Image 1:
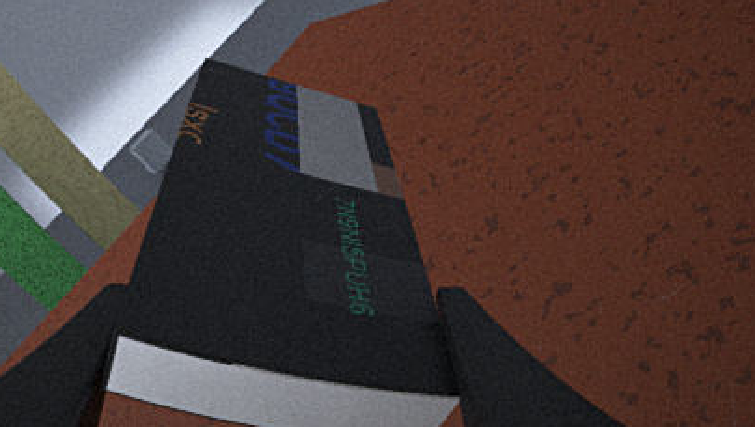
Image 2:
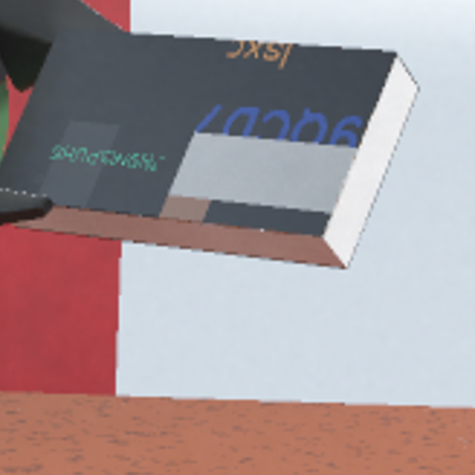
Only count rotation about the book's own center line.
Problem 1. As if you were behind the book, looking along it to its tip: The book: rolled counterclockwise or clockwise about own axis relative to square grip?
Clockwise
